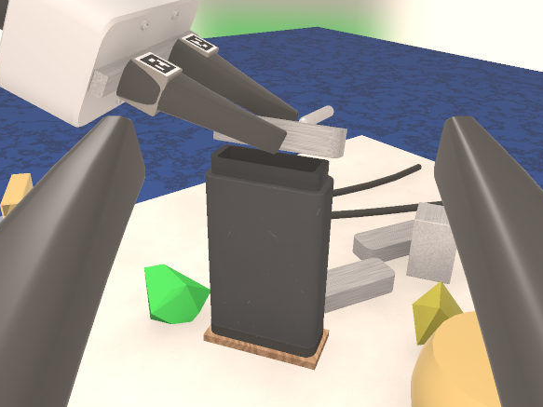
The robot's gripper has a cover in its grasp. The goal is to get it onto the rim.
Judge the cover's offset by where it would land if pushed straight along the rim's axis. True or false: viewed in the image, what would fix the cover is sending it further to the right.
False

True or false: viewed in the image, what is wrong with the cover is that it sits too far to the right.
True

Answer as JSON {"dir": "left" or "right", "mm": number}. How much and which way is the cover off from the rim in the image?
{"dir": "right", "mm": 4}

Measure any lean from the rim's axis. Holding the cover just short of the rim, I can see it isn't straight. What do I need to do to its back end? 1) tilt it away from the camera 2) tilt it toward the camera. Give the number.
2

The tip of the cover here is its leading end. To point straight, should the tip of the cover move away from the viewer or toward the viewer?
away

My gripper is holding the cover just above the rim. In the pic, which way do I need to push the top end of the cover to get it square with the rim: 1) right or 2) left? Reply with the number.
2

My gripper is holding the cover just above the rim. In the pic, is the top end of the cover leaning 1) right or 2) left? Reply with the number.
1
